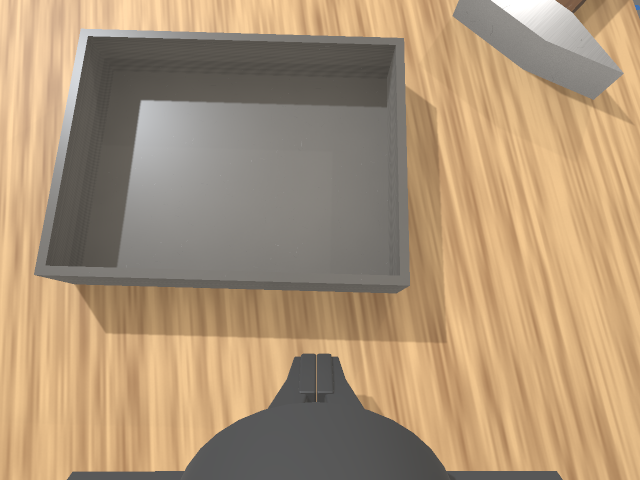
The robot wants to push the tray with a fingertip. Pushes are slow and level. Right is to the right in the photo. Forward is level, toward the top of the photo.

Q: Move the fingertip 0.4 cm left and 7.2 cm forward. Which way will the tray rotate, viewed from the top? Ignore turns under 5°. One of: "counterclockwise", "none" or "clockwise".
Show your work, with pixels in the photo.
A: The push goes from [316, 373] to [308, 206].
In the photo, it goes mostly up.
The center of mass is at [241, 166]. Projected to the push's height, it's at [237, 157].
The push's line passes right of the center of mass.
Pushing up, right of the center of mass, turns it counterclockwise.
Answer: counterclockwise

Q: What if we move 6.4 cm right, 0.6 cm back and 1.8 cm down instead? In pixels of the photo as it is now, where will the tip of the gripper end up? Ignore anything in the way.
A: [457, 383]
